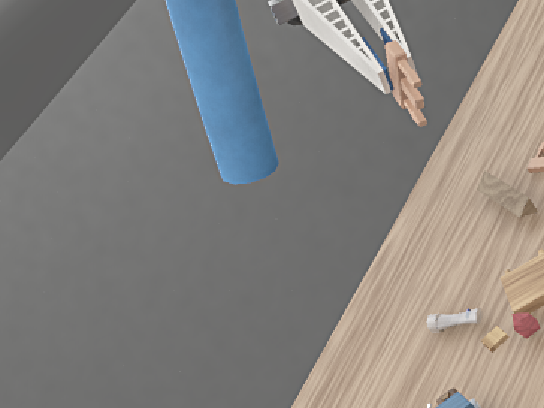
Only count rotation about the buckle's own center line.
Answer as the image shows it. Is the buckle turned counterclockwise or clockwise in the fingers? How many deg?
Clockwise, 10°
